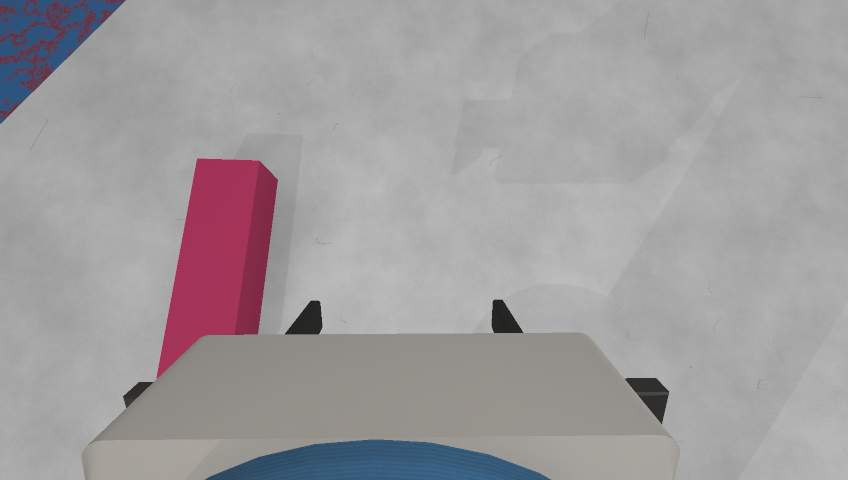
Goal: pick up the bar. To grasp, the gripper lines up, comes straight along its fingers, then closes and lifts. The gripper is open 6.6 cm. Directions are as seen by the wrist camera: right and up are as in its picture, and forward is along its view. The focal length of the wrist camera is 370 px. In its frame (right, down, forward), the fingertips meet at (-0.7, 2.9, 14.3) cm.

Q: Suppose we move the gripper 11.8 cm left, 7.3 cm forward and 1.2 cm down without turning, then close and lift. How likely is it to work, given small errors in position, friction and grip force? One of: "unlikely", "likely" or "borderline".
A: likely

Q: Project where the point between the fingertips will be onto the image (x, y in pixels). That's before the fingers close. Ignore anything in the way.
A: (210, 309)

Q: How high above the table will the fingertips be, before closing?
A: 2.7 cm
